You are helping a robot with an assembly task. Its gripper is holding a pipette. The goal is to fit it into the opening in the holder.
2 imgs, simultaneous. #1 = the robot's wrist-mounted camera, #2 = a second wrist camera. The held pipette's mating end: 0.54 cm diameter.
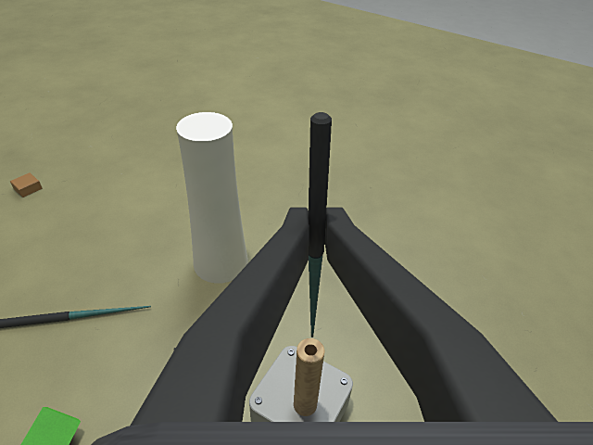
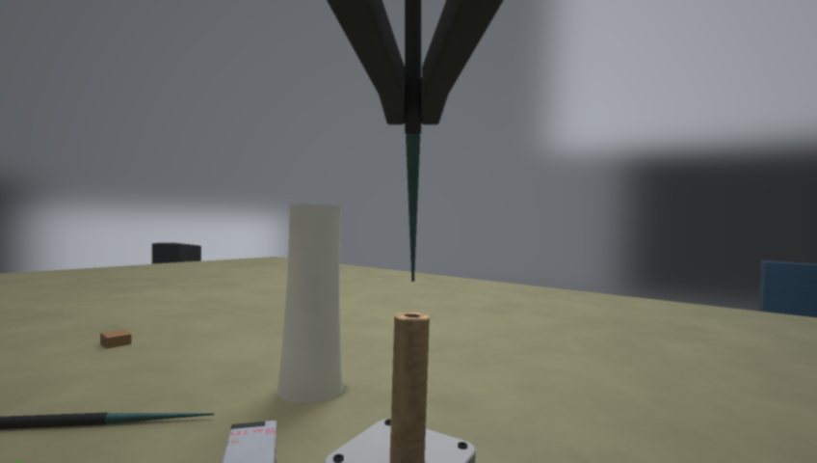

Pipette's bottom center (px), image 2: [413, 281]
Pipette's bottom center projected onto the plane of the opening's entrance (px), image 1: [310, 351]
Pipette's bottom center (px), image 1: [312, 336]
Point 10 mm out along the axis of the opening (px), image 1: [312, 337]
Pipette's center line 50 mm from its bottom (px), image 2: [413, 140]
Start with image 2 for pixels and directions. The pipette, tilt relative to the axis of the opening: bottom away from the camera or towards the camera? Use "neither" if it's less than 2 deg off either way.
neither
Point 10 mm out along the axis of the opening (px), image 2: [412, 287]
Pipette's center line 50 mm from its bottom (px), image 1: [315, 256]
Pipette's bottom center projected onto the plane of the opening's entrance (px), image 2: [411, 316]
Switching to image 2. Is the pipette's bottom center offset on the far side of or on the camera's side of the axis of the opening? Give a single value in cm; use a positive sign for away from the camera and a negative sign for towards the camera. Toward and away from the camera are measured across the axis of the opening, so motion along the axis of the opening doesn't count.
-0.10
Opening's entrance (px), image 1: [310, 349]
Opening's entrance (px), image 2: [411, 315]
